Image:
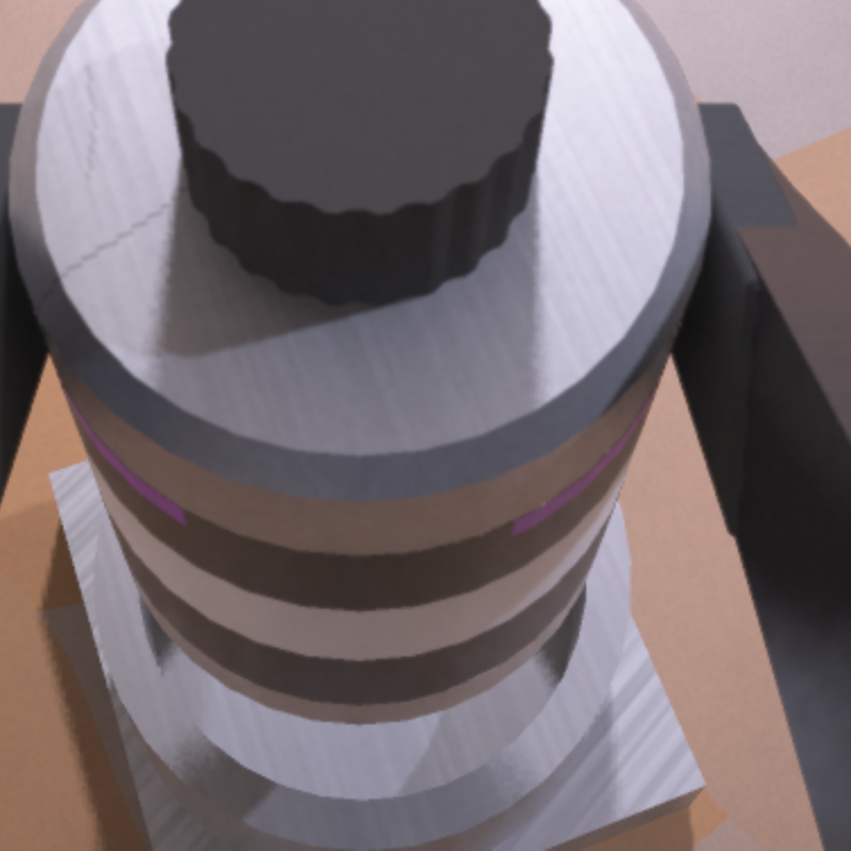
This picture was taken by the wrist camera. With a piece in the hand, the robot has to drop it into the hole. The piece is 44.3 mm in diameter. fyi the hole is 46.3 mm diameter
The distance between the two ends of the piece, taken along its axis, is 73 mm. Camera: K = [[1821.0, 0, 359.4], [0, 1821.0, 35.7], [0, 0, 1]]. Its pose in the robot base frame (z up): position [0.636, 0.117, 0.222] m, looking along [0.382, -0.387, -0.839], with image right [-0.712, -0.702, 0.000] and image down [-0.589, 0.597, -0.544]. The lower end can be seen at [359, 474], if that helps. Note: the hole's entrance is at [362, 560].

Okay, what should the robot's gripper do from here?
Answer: It's lined up and straight, so slide it straight in.

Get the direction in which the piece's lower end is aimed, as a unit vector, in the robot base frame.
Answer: [0.00, 0.00, -1.00]

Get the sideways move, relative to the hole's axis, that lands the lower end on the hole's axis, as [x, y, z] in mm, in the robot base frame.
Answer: [0.0, -0.4, 0.0]

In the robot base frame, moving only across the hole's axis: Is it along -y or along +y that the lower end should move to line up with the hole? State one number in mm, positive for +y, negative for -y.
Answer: -0.4

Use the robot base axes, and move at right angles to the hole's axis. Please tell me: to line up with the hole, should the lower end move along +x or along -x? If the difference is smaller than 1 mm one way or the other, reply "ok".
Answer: ok

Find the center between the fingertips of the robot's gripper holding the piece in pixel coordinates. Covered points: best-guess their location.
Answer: [359, 211]

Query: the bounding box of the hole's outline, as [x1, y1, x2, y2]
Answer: [139, 351, 586, 799]

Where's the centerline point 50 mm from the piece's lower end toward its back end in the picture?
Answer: [359, 224]

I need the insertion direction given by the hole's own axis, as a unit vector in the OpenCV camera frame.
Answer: [0.00, 0.54, 0.84]

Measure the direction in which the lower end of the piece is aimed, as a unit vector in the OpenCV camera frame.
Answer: [0.00, 0.54, 0.84]

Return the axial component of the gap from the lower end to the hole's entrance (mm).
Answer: 26.7 mm

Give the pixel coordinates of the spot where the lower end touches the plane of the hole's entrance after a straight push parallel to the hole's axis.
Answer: [359, 563]
